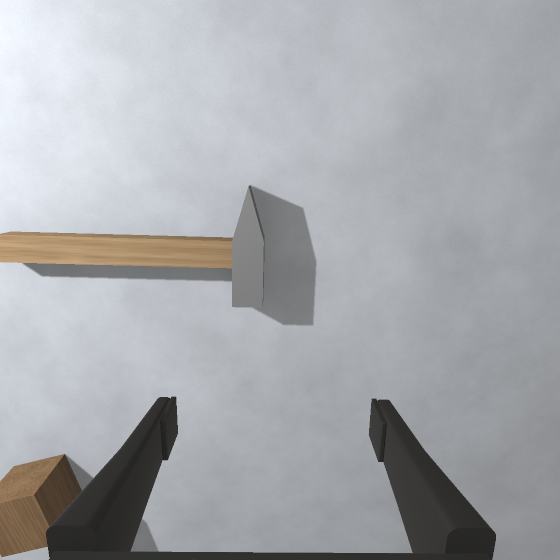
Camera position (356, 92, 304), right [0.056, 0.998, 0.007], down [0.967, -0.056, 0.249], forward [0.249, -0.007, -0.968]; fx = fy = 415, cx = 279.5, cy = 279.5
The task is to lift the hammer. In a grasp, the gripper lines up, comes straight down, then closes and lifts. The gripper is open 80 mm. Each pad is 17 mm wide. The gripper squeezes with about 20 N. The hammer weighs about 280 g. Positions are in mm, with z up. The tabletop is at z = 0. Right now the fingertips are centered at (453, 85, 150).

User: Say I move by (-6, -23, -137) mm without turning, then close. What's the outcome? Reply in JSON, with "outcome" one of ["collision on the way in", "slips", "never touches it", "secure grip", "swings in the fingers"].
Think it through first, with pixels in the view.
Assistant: Open fingertips: (188, 303) and (298, 304)
Their height above the table: 14 mm
Way in: clear.
The fingers overlap it by 8 mm from their tips.
Width at the pads: 21 mm
Once gripped, the pads press on it head-on.
Weight: about 280 g
Center of mass: (233, 256), 34 mm horizontally from the middle of where it's gripped
The pads can hold that.
Answer: {"outcome": "secure grip"}
